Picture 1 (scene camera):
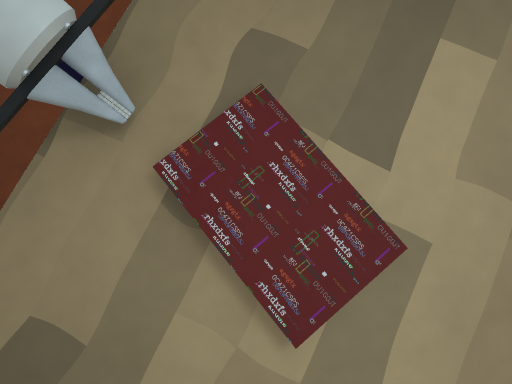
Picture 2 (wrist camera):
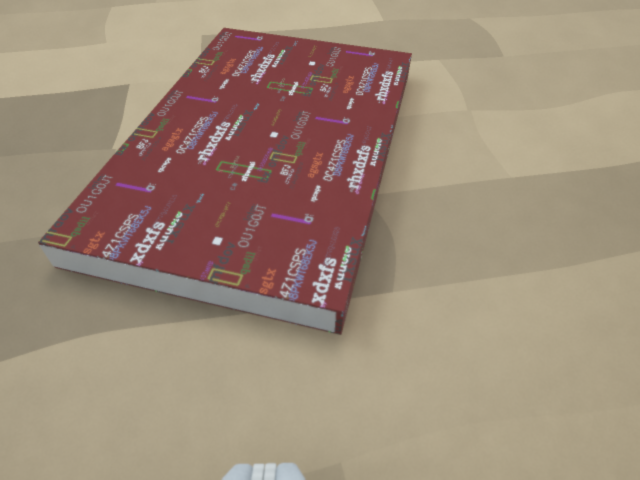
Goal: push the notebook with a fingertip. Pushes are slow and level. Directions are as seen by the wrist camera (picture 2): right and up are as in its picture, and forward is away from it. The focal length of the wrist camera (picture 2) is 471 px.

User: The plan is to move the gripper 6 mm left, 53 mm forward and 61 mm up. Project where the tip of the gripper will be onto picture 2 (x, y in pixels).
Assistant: (265, 214)

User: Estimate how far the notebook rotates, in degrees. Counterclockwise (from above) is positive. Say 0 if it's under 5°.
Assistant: 0

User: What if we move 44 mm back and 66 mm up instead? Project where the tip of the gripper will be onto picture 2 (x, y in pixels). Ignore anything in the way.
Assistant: (227, 138)
